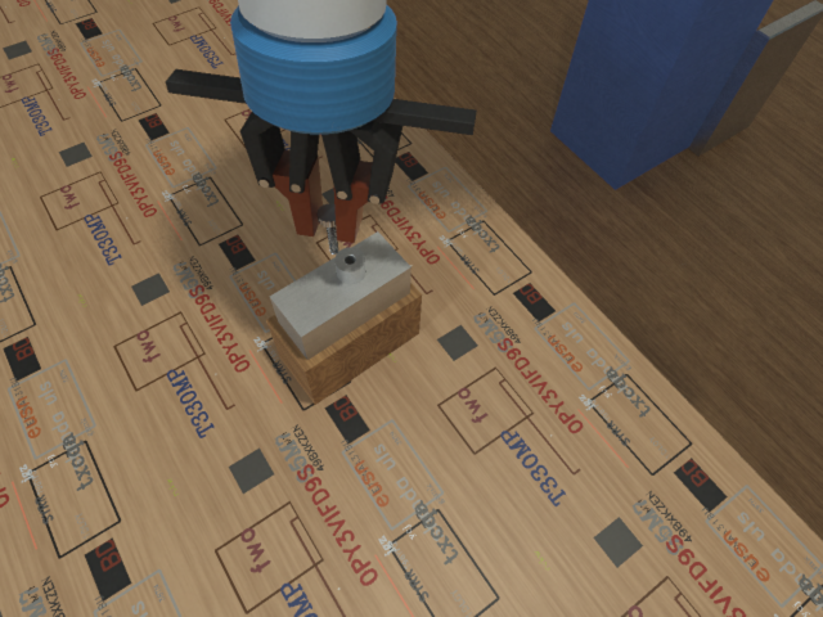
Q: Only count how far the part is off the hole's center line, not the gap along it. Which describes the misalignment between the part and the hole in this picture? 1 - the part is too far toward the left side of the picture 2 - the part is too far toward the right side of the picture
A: 1
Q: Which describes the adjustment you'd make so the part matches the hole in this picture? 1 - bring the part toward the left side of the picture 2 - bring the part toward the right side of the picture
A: 2
